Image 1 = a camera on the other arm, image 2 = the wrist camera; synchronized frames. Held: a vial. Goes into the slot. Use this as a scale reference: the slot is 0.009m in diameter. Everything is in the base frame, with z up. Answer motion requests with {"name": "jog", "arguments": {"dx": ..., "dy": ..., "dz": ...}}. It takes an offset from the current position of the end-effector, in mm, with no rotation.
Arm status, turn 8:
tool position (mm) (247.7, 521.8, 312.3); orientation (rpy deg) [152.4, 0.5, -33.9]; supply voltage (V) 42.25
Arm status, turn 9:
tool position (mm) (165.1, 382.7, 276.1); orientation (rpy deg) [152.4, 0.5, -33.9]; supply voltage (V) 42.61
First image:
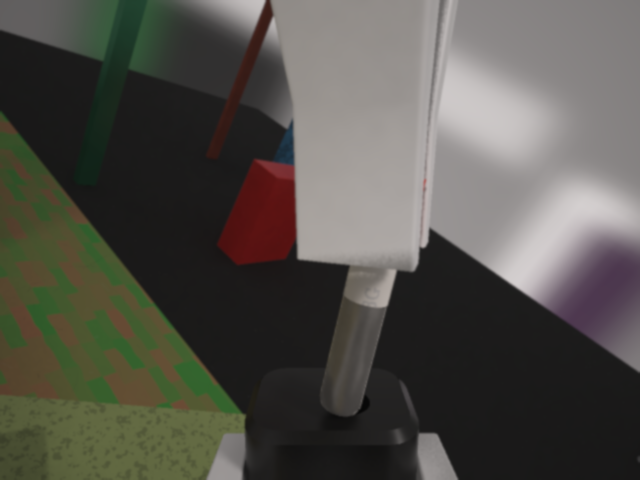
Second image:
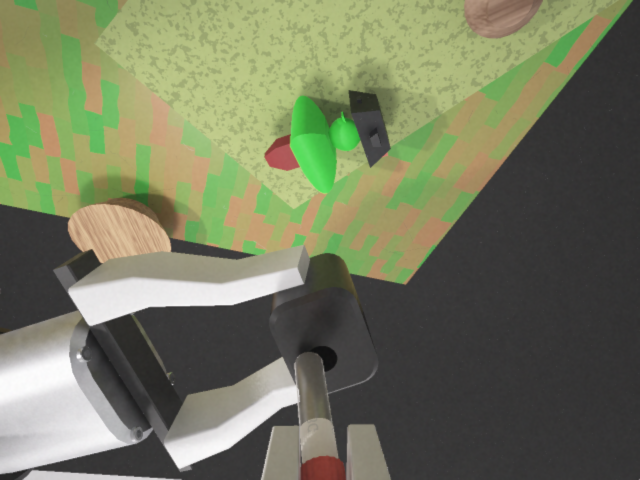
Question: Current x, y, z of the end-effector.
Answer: (165.1, 382.7, 276.1)

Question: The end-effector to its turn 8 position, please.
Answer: {"name": "jog", "arguments": {"dx": 82.6, "dy": 139.1, "dz": 36.2}}
